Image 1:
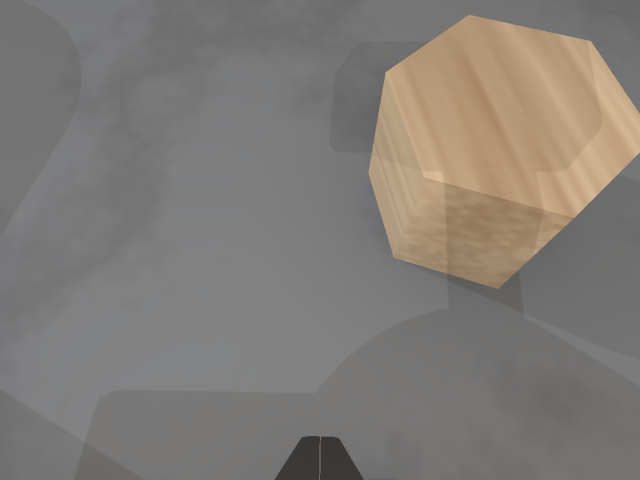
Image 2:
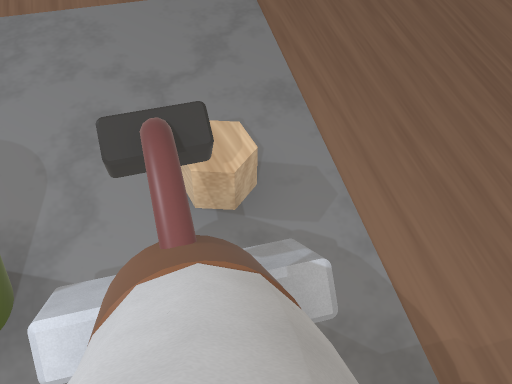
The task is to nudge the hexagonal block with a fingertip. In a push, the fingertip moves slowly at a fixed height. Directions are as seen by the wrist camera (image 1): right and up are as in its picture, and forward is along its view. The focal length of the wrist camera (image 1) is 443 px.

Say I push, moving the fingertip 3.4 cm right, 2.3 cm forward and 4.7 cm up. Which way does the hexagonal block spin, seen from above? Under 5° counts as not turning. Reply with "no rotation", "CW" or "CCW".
no rotation

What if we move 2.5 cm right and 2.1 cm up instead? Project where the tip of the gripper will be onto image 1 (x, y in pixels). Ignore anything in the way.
[441, 343]

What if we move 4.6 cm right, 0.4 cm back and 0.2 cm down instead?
[547, 463]

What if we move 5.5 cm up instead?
[320, 182]
